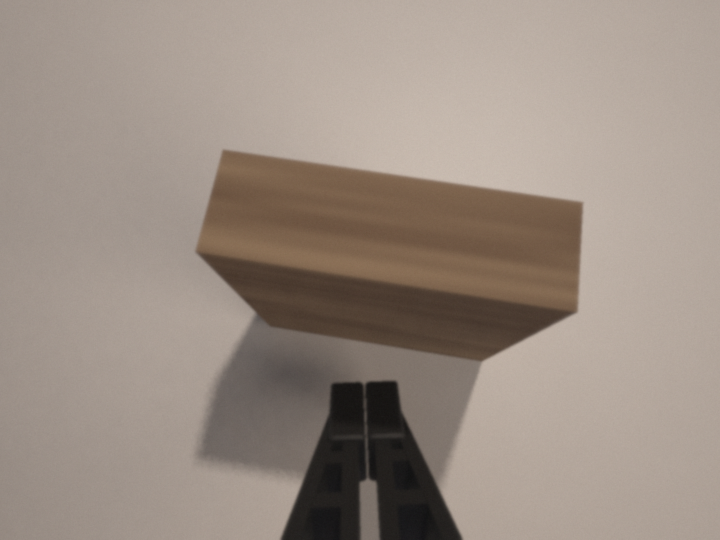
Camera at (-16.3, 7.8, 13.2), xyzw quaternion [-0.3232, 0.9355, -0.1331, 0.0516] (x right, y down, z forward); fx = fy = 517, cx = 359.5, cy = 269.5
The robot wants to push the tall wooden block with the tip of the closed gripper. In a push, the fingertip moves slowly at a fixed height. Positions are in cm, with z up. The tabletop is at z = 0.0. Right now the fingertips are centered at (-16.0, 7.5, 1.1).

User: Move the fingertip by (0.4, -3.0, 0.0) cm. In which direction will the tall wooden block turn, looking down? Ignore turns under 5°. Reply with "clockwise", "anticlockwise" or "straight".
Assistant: anticlockwise

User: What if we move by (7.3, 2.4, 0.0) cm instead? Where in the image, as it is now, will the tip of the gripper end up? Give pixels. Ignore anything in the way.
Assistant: (66, 289)

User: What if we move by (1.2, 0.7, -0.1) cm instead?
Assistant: (305, 391)
